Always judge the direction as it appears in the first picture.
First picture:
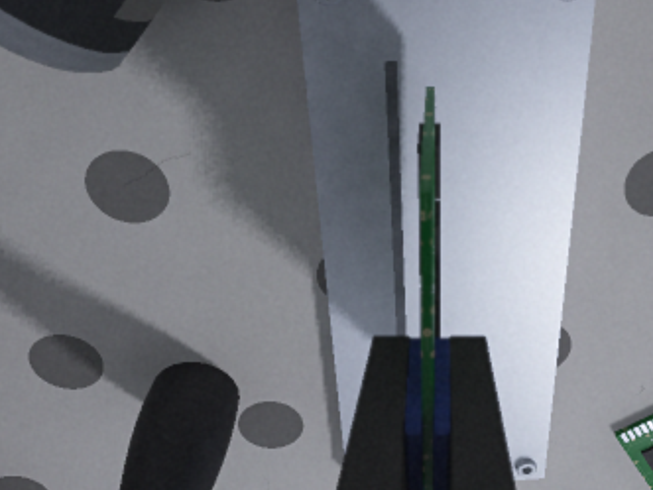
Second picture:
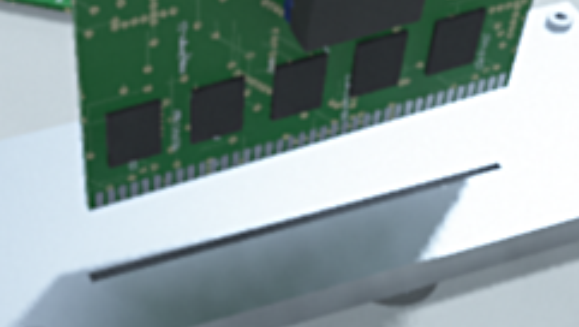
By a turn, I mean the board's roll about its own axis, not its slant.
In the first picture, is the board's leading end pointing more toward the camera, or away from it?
Away
